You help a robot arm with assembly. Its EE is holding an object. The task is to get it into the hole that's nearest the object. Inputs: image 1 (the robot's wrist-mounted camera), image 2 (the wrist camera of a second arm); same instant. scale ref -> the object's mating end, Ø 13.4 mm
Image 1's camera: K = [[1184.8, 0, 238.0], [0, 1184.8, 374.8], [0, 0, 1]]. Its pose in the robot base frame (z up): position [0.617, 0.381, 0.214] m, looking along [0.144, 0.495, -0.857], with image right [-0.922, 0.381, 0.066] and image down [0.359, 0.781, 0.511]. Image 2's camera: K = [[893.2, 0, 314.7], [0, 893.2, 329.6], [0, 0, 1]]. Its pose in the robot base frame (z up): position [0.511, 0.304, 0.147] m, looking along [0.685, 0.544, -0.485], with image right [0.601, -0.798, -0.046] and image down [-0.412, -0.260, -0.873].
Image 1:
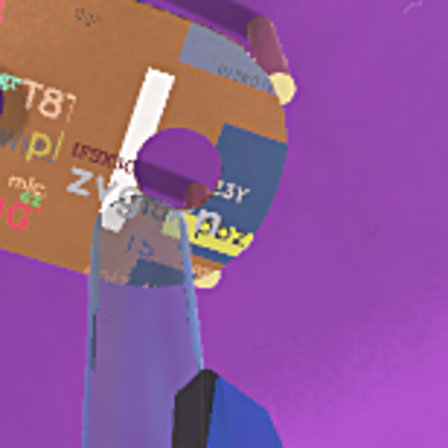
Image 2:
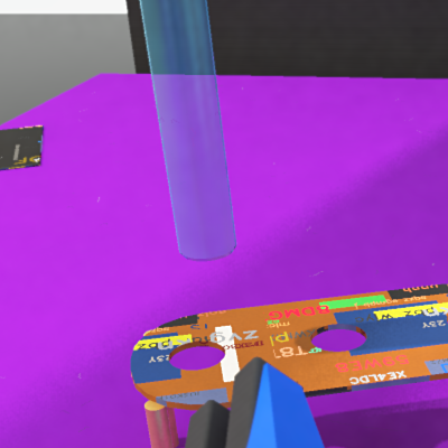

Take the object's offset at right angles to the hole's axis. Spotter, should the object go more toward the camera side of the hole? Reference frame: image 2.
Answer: Yes
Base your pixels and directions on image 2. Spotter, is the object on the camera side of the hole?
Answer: No
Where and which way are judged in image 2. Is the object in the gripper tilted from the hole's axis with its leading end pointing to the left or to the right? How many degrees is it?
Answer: right, 1 degree
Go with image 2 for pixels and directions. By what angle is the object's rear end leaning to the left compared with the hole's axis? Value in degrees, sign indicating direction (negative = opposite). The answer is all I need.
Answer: 1
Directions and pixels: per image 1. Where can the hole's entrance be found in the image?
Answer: [177, 170]
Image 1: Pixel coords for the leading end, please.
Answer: [140, 237]
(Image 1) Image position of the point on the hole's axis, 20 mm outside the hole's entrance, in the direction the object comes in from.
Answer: [180, 220]
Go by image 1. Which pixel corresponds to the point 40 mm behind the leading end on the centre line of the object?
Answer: [145, 392]
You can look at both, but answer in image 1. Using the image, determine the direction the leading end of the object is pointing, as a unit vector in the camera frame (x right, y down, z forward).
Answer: [-0.09, -0.52, 0.85]
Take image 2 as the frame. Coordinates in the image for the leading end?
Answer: [208, 250]
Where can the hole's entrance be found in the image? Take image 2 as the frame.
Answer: [197, 355]
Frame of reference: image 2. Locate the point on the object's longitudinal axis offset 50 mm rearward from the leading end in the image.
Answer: [177, 27]
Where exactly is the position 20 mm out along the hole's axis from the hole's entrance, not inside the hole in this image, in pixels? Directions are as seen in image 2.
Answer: [187, 281]
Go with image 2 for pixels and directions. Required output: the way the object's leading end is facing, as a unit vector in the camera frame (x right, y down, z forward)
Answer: [0.07, 0.87, 0.48]
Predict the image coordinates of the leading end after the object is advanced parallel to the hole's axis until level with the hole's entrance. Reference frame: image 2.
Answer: [219, 349]
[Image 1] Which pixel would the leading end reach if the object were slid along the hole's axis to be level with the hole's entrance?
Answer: [140, 167]
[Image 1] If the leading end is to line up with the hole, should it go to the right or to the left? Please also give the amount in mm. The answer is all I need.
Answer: right, 5.8 mm
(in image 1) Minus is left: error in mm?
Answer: -5.8 mm
